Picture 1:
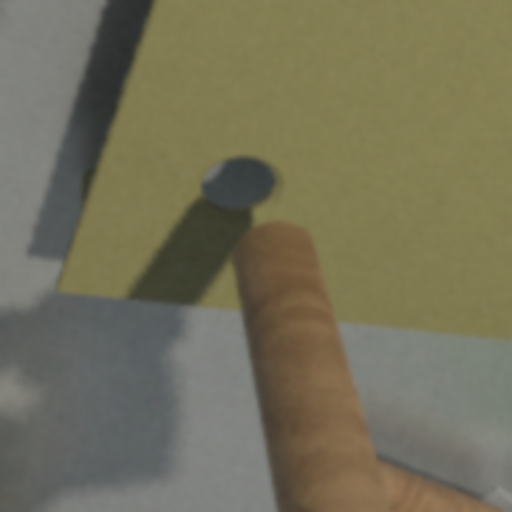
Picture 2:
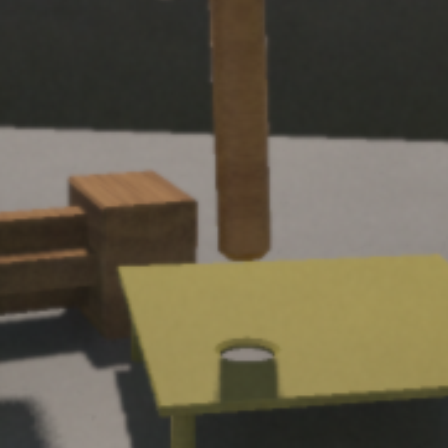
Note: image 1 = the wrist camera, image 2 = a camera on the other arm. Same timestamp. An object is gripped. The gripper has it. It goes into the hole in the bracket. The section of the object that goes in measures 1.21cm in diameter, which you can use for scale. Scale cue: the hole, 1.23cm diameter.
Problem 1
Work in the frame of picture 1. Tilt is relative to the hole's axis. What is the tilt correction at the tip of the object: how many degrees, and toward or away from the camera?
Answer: 6° toward the camera

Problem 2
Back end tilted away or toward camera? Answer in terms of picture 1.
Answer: toward

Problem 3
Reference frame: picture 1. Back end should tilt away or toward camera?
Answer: away

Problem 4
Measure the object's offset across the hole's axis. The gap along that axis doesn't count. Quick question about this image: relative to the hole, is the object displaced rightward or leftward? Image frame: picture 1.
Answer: It's displaced rightward.

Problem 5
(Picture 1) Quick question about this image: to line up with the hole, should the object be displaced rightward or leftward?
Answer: It should be displaced leftward.

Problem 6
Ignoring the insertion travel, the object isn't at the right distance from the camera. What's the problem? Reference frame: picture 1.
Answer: It's too close to the camera.

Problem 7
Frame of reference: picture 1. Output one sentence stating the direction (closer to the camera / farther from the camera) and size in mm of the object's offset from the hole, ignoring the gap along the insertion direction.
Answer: The object is 5.9 mm closer to the camera.

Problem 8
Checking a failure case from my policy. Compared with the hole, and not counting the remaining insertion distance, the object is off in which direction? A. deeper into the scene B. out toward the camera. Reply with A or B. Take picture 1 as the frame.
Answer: B
